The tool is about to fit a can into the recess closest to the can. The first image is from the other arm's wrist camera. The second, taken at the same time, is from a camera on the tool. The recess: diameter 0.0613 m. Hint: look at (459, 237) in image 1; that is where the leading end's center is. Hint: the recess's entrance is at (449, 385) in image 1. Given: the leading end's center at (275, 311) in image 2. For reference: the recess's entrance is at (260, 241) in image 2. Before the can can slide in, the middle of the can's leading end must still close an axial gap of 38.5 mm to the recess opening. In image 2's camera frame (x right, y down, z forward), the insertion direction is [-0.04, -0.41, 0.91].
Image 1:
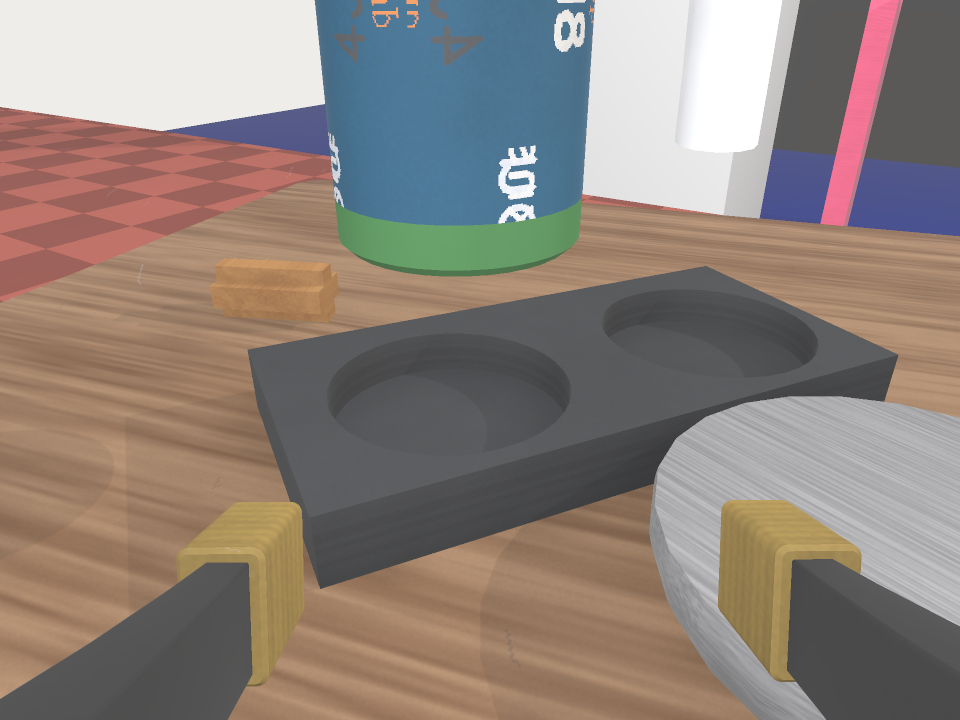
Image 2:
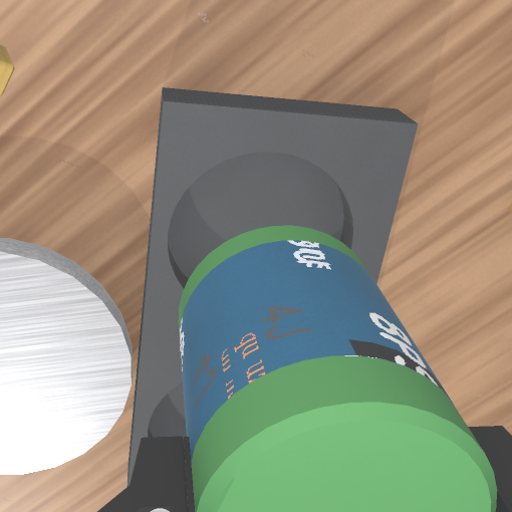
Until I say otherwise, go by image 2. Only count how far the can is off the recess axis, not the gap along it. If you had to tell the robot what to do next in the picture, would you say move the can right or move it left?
I'd say move it right.
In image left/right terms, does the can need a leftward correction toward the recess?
No
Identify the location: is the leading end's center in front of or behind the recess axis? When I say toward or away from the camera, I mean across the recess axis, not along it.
behind
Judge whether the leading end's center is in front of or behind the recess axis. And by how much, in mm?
1.9 mm behind
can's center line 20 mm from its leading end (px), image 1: (458, 146)
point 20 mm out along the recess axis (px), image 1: (447, 312)
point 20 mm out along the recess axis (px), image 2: (271, 270)
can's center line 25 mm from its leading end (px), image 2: (293, 366)
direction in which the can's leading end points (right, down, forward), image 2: [-0.04, -0.41, 0.91]
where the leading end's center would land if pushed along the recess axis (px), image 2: (254, 248)
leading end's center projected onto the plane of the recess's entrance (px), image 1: (462, 385)
